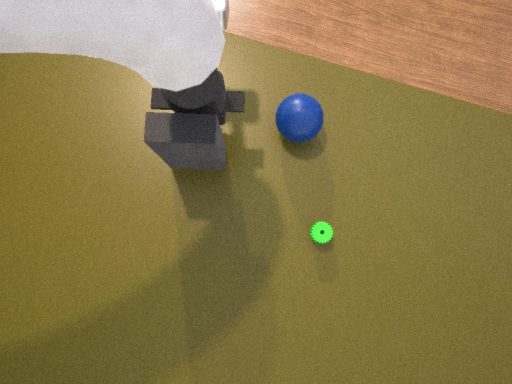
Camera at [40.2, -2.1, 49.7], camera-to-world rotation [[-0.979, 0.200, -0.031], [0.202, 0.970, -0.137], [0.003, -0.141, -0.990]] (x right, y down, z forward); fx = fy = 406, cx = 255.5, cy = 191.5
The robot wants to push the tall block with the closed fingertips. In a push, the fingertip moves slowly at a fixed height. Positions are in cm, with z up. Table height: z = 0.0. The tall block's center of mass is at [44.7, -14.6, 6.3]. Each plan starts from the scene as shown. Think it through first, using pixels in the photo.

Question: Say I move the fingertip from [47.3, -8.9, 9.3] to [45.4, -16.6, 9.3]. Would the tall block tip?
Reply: Center of mass: [190, 145]
Path: [171, 197] to [176, 121]
The push is 9.3 cm up, and the edge of the base is 1.6 cm past the center of mass.
Tipping takes table friction over about 0.2, and most tables have more.
Answer: Yes

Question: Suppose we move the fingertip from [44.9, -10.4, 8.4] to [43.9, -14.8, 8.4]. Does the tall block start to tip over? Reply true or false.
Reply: Center of mass: [190, 145]
Path: [193, 179] to [195, 136]
The push is 8.4 cm up, and the edge of the base is 1.5 cm past the center of mass.
Tipping takes table friction over about 0.2, and most tables have more.
Answer: true
